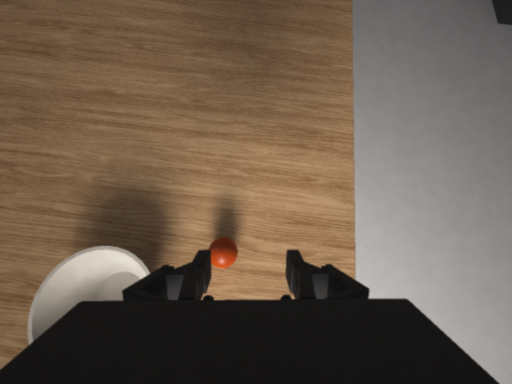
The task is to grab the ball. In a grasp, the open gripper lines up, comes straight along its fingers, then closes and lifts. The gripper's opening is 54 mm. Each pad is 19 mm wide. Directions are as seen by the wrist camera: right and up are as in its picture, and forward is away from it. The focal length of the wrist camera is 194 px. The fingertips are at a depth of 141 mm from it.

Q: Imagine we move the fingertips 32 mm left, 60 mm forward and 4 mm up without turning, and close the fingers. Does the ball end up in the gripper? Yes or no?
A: No

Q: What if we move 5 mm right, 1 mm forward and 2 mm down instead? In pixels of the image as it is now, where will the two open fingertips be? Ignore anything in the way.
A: (219, 265) and (292, 265)

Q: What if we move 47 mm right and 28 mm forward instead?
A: (272, 251) and (334, 251)

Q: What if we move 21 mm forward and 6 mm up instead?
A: (217, 246) and (282, 246)

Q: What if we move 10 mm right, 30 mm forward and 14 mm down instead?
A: (230, 266) and (291, 266)

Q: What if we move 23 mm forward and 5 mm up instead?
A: (217, 247) and (281, 247)

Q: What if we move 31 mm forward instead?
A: (219, 250) and (280, 250)

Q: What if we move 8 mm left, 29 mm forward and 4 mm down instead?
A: (209, 255) and (271, 255)
